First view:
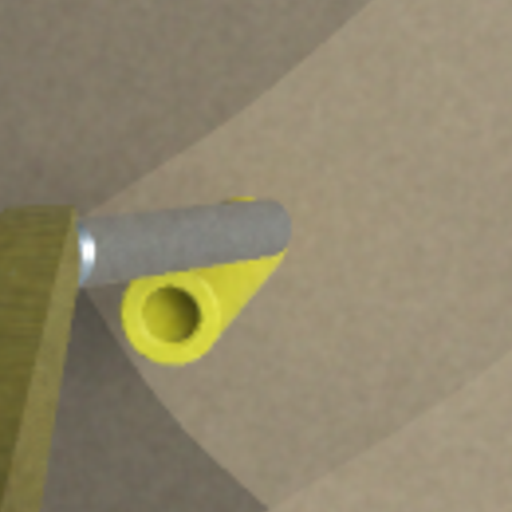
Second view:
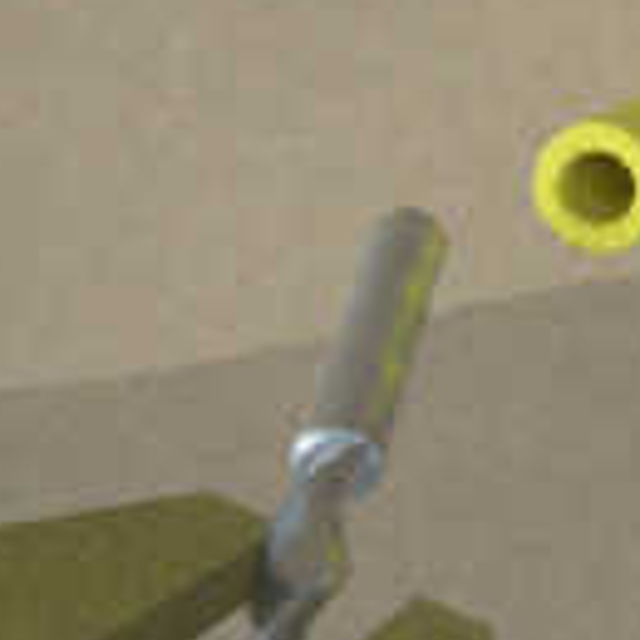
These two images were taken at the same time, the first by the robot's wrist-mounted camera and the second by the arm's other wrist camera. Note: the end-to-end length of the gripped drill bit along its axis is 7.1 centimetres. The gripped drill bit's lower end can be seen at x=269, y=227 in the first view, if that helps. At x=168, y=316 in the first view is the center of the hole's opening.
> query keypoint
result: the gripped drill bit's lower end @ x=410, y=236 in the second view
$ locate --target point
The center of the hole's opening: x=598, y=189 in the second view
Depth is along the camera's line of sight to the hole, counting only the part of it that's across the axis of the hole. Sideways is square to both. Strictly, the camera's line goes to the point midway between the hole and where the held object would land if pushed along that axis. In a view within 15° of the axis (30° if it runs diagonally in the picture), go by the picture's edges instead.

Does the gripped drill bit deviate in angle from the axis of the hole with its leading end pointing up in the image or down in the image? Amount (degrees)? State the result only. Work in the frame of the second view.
up, 21 degrees
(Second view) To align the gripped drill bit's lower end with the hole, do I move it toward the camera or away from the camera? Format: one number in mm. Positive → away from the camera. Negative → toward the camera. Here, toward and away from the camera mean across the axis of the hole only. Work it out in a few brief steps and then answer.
The second view: leading end at x=410, y=236, hole at x=598, y=189
The first view: leading end at x=269, y=227, hole at x=168, y=316
Let g be the gap along the axis, d the offset away from the second view's camera, and s the offset downward in the second view
s ≈ -3.9 mm
In the second view it looks 14.8 mm out along the axis: 0.34 g + 0.94 d + 0.03 s = 14.8
In the first view it looks -13.1 mm out along the axis: 0.42 g - 0.89 d + 0.16 s = -13.1
Solving: g = 2.2 mm, d = 15.1 mm
So: -15.1
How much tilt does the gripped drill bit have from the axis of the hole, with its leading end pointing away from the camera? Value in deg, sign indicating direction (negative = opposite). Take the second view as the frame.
+3
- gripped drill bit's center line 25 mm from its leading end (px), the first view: x=115, y=247
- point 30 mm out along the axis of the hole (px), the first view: x=60, y=427
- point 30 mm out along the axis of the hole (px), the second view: x=459, y=270
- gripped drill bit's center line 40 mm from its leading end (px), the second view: x=310, y=545
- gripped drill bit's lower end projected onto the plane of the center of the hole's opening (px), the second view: x=421, y=230
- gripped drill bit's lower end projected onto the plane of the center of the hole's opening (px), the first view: x=275, y=222
